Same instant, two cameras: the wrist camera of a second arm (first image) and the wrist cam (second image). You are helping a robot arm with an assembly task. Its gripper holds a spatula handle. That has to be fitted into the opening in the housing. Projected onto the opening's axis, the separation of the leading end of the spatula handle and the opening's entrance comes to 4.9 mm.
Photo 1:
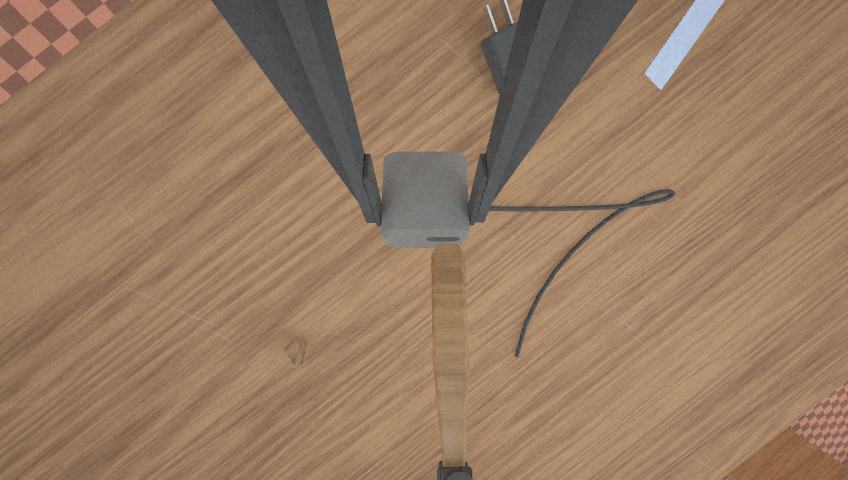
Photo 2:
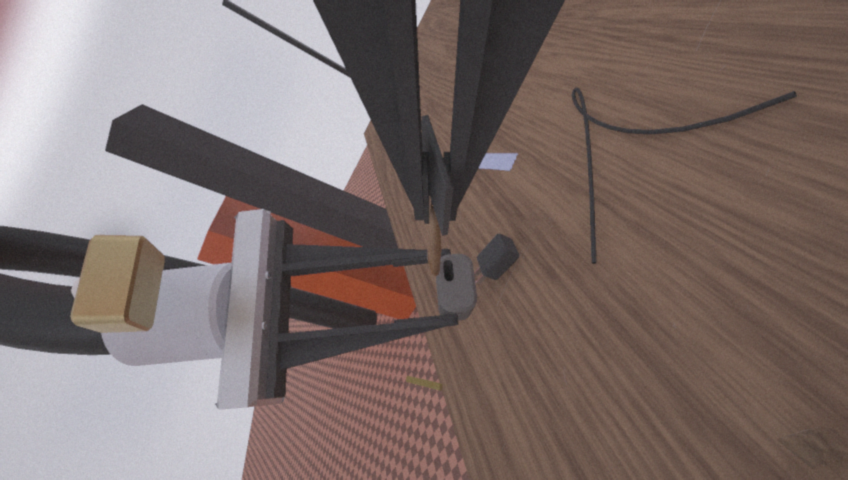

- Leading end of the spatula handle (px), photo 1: (447, 244)
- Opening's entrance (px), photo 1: (442, 239)
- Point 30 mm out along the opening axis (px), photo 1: (444, 309)
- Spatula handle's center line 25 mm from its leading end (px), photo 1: (449, 306)
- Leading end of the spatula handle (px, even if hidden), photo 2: (433, 267)
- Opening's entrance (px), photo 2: (448, 270)
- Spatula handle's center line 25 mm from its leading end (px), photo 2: (433, 254)
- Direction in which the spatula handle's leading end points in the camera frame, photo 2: [0.02, 0.37, 0.93]
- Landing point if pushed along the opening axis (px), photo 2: (433, 269)
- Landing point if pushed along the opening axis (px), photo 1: (447, 232)
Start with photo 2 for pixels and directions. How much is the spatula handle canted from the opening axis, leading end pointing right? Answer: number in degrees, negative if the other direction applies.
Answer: 0
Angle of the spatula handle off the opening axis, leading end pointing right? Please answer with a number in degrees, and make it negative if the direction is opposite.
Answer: 0
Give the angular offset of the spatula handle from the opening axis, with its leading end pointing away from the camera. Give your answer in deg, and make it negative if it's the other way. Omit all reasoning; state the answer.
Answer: -1
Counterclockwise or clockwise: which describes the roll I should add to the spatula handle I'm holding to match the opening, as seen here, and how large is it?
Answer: Clockwise, 11°.
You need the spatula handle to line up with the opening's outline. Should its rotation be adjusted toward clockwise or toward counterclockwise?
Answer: It should be adjusted toward clockwise.
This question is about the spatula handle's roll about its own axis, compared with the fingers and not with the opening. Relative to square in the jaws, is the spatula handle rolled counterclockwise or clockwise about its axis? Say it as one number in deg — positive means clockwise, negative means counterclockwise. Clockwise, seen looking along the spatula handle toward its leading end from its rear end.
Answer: -16
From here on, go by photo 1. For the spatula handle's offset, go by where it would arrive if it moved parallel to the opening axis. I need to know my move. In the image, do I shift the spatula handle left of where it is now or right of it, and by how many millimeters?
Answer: Left of it, 1.8 mm
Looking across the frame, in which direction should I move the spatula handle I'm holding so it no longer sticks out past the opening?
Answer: To the left.
